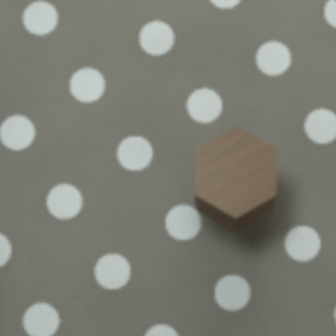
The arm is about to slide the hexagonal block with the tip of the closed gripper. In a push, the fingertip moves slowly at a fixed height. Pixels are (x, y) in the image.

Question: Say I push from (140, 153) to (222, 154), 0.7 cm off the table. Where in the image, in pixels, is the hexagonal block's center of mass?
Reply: (235, 180)

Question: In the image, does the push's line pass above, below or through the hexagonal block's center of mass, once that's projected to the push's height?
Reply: Above it

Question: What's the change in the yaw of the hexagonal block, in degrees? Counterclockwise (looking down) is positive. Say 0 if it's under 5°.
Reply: -22
